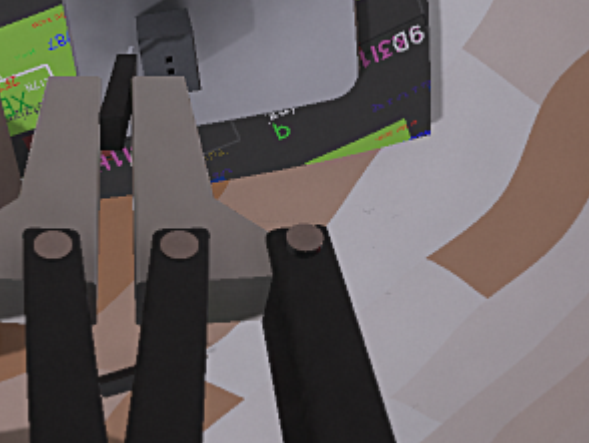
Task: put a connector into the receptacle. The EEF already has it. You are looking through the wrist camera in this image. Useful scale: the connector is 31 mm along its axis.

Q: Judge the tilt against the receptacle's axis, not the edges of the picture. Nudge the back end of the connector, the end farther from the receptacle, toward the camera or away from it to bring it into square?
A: Away from it
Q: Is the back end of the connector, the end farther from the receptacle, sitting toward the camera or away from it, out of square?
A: Toward the camera
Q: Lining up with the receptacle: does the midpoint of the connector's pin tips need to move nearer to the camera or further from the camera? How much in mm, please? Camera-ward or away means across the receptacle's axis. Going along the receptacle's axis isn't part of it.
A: 3.5 mm further
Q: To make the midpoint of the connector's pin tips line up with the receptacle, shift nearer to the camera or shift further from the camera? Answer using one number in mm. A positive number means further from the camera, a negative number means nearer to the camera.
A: 3.5
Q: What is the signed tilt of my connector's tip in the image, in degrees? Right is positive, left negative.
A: 7°
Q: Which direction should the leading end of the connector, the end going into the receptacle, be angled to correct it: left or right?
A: left
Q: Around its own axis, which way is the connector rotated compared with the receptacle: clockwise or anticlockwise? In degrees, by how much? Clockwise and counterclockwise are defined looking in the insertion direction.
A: Hard to tell from this view: somewhere between 13° clockwise and 18° anticlockwise. I'd look again from closer, or from another side.
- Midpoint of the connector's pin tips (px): (131, 53)
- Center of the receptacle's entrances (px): (170, 65)
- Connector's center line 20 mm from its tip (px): (119, 101)
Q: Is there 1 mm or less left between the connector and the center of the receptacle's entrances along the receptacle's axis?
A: Yes
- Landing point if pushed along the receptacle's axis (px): (131, 53)
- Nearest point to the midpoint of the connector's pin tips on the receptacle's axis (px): (170, 66)
